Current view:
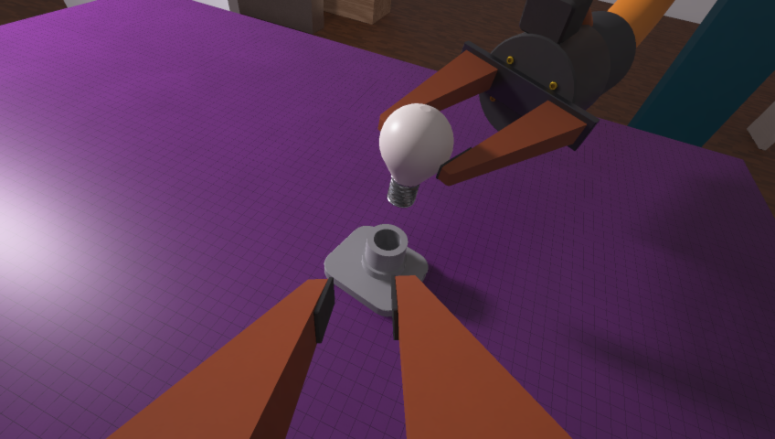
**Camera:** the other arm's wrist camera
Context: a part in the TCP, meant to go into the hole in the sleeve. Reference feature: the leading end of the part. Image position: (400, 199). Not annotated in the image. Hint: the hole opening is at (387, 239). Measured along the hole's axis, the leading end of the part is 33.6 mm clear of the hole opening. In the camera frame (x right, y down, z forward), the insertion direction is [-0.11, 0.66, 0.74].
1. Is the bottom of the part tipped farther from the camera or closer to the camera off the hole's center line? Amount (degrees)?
closer, 3.5 deg
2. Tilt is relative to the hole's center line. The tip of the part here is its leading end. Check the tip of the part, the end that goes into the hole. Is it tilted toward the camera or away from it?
Toward the camera
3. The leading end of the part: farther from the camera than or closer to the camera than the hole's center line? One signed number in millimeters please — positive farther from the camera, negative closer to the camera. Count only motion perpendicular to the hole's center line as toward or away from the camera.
+4.6
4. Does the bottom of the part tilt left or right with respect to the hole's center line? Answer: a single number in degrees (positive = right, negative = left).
-3.5
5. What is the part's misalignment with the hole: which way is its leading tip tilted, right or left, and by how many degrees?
Left, 3.5 degrees
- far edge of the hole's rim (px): (389, 229)
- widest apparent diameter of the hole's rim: 27 px
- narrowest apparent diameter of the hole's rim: 21 px
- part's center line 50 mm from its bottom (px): (421, 123)
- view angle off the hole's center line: 39.6 deg
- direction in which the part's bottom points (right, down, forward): [-0.18, 0.69, 0.70]
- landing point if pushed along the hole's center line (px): (393, 235)
